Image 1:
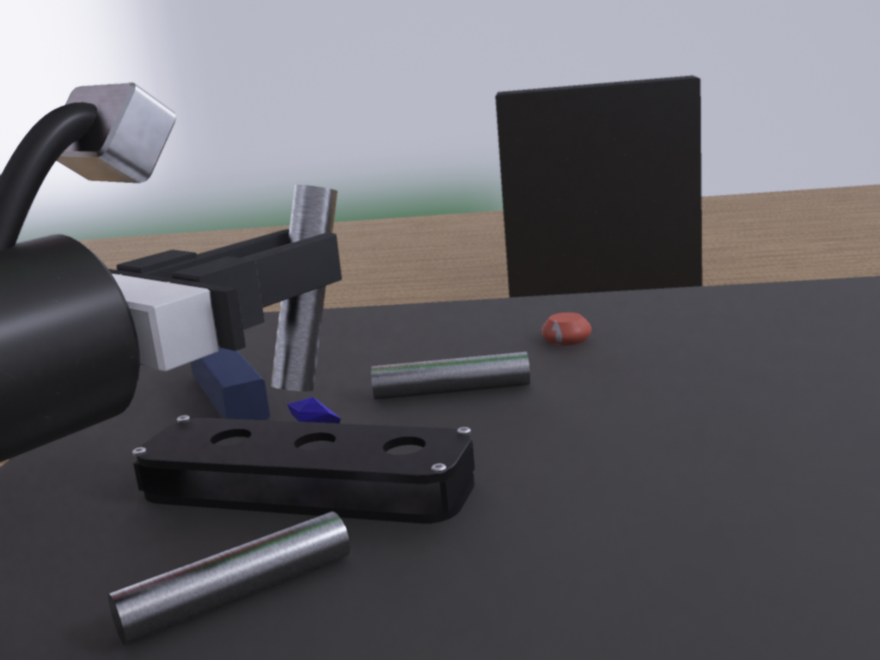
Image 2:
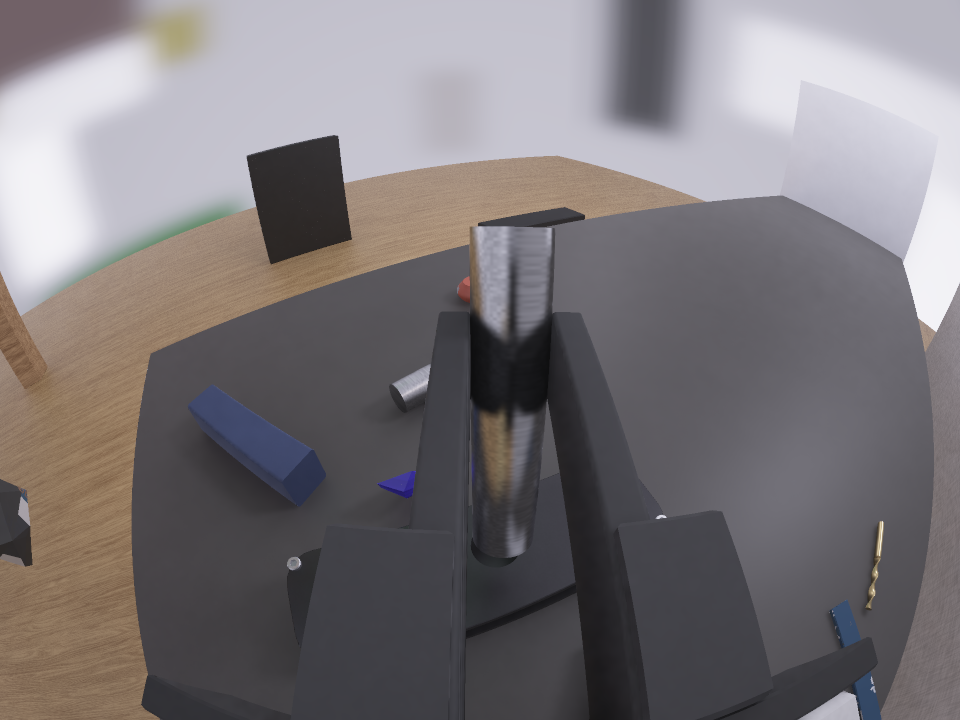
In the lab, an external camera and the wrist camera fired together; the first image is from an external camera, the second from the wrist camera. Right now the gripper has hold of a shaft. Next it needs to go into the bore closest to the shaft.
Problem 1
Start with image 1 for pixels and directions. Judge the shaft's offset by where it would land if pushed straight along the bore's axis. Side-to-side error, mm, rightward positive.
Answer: -7.3 mm

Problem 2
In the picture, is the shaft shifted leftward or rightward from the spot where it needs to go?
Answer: It's shifted leftward.

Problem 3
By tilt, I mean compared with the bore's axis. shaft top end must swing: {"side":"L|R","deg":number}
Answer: {"side":"L","deg":15}

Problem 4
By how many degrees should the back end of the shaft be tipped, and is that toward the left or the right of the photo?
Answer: 15°, toward the left.

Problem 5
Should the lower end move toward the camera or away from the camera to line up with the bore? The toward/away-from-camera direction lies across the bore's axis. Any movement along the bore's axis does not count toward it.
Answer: Away

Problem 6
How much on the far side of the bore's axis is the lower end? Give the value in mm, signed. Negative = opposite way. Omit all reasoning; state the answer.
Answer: -7.6

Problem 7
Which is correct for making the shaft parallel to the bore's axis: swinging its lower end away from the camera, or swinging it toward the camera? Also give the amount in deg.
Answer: 13 deg away

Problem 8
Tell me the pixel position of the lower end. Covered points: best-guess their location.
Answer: x=292, y=387

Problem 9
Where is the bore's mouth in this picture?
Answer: x=314, y=441

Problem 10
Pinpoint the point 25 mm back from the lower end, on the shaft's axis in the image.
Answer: x=298, y=336

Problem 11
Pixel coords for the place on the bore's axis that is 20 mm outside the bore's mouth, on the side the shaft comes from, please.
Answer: x=309, y=403

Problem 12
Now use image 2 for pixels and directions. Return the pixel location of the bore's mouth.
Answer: x=495, y=544

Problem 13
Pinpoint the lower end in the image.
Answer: x=502, y=535

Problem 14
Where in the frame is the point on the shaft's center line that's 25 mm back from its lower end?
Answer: x=505, y=478

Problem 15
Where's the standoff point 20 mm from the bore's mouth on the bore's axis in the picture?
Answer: x=497, y=524

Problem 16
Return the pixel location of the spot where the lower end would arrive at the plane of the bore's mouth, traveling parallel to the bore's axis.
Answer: x=499, y=567

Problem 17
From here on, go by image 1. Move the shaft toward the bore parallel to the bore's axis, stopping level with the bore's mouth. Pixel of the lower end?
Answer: x=301, y=449

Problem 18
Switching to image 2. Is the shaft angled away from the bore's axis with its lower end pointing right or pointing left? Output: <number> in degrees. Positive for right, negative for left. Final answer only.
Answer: 2

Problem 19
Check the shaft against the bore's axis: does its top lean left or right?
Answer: Left

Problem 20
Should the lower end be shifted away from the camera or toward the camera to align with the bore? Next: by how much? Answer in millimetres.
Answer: 10.3 mm away

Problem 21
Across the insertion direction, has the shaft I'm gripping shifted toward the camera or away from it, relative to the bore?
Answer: It has shifted toward the camera.
